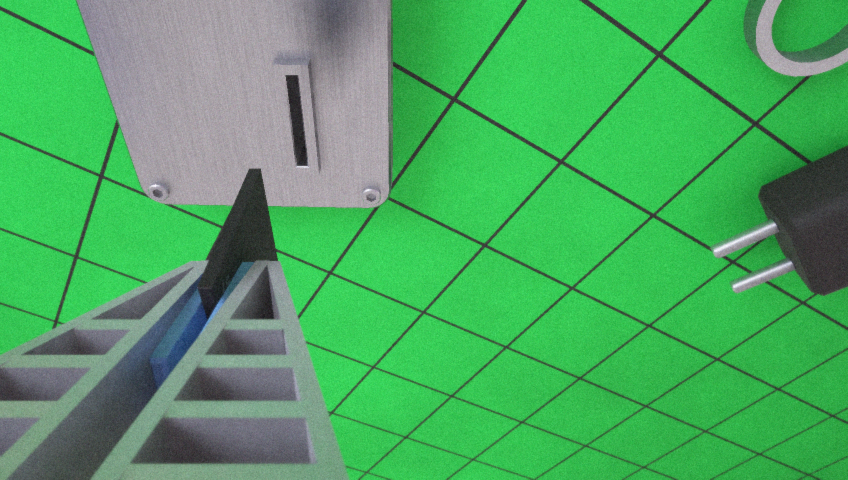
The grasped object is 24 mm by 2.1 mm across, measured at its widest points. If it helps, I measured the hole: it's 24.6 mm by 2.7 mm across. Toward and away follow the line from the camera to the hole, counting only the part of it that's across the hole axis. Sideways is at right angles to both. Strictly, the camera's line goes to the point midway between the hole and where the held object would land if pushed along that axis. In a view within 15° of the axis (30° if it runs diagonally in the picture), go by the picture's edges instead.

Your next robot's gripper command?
Swing the grasped object's rear end 3 degrees further from the camera, pivoting on its leading end. Then guide it straight in.

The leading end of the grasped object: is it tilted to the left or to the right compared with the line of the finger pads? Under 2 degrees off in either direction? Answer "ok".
ok
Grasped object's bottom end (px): (265, 222)
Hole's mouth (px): (297, 124)
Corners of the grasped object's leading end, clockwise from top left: (249, 168), (261, 168), (280, 269), (269, 269)
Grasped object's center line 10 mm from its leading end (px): (254, 254)
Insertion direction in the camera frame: [0.00, -0.64, 0.77]
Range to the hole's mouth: 14.5 cm
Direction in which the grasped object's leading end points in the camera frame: [-0.01, -0.60, 0.80]
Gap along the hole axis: 38.7 mm
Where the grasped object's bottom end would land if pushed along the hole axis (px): (297, 124)
